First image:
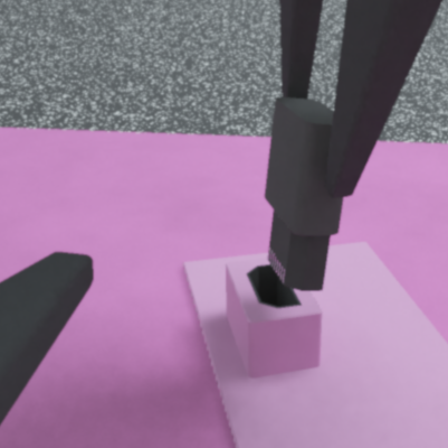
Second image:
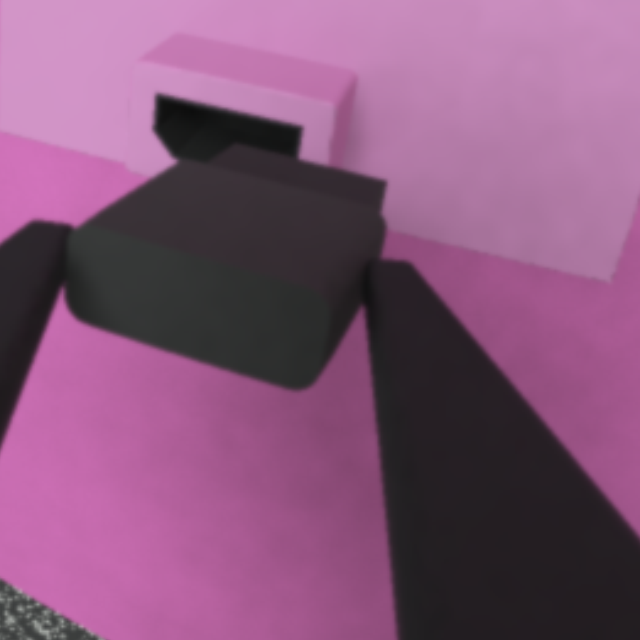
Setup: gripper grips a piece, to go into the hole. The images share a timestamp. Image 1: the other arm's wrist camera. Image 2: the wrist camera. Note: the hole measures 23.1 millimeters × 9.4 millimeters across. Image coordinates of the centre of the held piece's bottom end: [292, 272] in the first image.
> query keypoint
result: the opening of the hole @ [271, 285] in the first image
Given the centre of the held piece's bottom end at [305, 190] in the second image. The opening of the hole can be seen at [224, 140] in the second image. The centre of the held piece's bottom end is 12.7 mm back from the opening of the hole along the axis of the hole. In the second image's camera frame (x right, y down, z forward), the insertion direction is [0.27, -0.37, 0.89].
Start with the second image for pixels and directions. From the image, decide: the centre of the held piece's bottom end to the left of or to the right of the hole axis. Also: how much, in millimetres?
right, 16 mm
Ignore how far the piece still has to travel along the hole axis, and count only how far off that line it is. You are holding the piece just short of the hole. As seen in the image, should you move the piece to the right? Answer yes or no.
No
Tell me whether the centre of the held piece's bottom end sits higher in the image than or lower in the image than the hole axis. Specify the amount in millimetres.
lower, 1 mm
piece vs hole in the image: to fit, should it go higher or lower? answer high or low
high
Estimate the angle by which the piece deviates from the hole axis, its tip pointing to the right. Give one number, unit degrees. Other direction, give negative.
3
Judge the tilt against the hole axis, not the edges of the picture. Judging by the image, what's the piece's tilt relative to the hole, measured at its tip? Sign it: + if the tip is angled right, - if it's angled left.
3°
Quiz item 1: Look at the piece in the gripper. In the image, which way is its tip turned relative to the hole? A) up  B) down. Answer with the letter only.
B
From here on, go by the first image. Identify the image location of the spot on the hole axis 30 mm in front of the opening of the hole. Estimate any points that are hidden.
[272, 185]
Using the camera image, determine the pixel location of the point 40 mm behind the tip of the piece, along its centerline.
[311, 117]
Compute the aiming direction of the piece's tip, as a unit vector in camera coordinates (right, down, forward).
[-0.14, 0.94, 0.30]
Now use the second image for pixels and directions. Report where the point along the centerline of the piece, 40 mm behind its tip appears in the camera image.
[195, 301]
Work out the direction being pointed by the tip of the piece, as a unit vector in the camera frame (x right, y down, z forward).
[0.31, -0.24, 0.92]
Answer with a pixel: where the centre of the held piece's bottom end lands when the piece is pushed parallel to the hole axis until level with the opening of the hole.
[325, 156]
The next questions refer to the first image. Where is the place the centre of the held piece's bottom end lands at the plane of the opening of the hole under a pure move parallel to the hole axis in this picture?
[291, 315]
